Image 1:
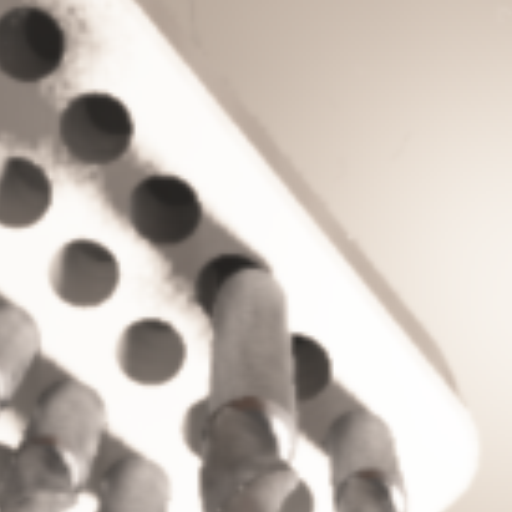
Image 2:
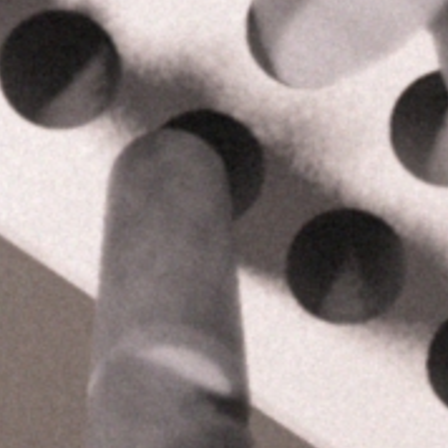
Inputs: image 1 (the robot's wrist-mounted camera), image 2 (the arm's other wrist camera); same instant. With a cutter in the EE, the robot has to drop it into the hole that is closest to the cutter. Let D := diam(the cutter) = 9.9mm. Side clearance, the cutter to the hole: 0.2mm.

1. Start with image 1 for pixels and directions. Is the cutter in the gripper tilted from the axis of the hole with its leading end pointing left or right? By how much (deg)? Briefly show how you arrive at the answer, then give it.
Leading end at (252, 302)
50 mm back along its center line: (249, 449)
If it were straight, that would be at (247, 435)
The difference has a component of 3.1 px right
At about 9.9 px/mm, that's 3.1 / 9.9 = 0.3 mm
Its tail end leans asin(0.3 / 50) = 0° that way
=> 0 deg
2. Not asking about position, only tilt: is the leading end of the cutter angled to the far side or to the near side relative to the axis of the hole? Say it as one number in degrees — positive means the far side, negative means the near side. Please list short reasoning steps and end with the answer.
If it were straight, the cutter would be seen about 16° from end-on
It's seen about 17° from end-on
Its tail end leans 17 - 16 = 1° to the far side, so its leading end points to the near side
=> -1
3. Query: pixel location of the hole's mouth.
(231, 289)
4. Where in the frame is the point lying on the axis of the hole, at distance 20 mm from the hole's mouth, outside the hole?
(227, 330)
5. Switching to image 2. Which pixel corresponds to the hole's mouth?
(203, 169)
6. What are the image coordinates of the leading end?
(167, 186)
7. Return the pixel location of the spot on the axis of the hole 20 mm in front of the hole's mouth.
(211, 248)
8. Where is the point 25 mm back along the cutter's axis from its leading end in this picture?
(168, 283)
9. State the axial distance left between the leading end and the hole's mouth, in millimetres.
4.2
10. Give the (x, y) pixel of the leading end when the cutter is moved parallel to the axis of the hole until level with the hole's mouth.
(167, 171)
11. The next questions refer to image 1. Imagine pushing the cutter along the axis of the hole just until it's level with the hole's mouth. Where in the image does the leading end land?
(252, 294)
